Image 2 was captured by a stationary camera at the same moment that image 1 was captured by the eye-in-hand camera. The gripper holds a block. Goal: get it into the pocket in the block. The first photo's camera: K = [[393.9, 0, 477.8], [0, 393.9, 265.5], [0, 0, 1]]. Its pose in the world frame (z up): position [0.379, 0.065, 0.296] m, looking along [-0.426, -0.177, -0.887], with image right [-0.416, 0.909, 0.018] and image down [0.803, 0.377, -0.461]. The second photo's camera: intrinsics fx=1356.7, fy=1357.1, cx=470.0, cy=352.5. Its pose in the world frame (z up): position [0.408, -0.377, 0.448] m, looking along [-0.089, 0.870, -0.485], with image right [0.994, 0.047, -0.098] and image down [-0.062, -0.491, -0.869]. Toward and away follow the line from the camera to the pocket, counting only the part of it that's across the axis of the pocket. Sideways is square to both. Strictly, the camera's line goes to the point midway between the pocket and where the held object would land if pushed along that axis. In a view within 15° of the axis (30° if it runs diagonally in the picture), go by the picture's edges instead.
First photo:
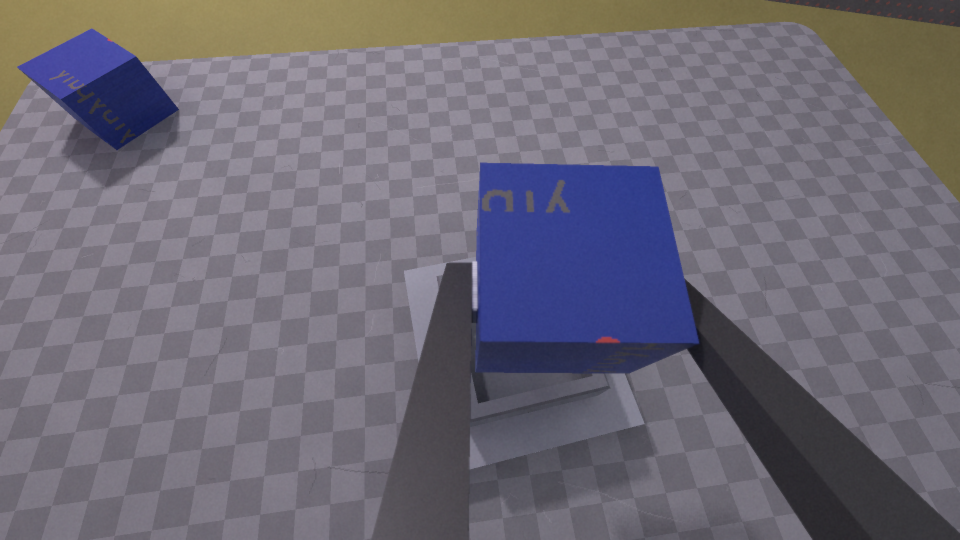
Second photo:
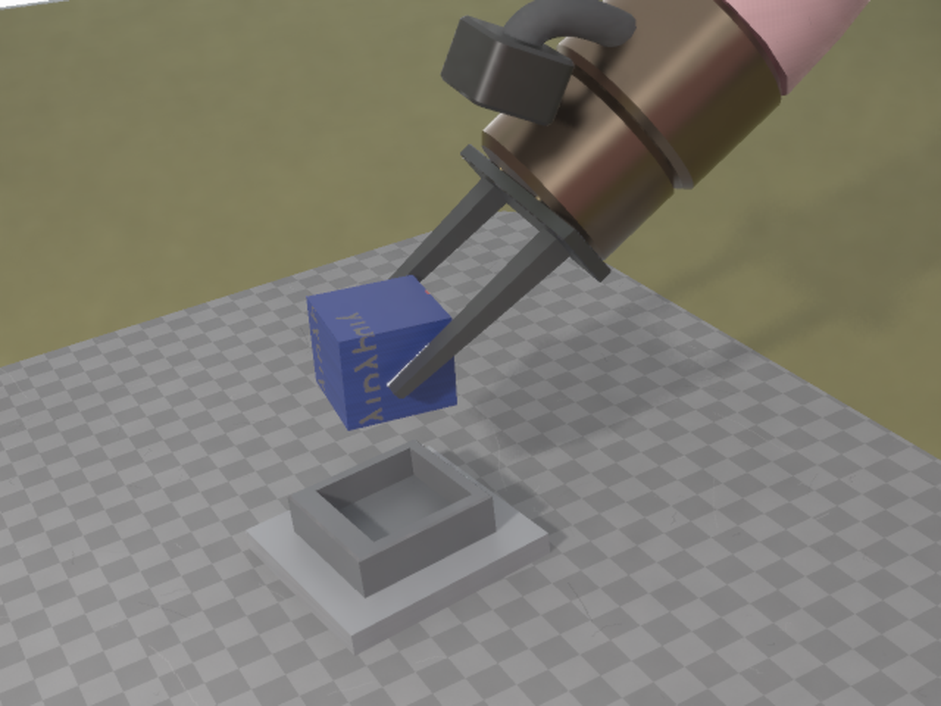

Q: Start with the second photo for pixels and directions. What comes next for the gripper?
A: Tilt the block's back end 3° left, pivoting on its lower end. Twist it 13° counterclockwise, as seen from its back end. Shift the block 3 mm left and 4 mm towards the camera. Then guide it straight in.
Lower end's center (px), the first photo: (547, 300)
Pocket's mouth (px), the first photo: (520, 332)
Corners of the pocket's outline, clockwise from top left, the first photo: (453, 293), (555, 272), (592, 375), (478, 403)
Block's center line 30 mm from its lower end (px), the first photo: (571, 257)
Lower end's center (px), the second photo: (385, 392)
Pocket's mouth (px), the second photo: (392, 492)
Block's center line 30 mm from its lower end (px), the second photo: (378, 322)
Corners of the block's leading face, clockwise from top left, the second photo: (316, 381), (418, 357), (457, 404), (348, 431)
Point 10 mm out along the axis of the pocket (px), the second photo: (389, 471)
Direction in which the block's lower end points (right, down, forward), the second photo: [0.05, 0.89, 0.46]
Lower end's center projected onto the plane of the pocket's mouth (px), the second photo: (399, 485)
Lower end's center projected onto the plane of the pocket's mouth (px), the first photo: (528, 342)

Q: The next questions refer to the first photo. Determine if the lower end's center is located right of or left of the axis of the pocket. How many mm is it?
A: Right, 4 mm

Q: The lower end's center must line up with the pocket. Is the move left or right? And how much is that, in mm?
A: Left, 4 mm

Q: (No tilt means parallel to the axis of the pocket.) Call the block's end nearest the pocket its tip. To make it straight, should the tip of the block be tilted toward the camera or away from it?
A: The tip should be tilted 3° toward the camera.

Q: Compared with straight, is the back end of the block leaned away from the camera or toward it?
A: Toward the camera
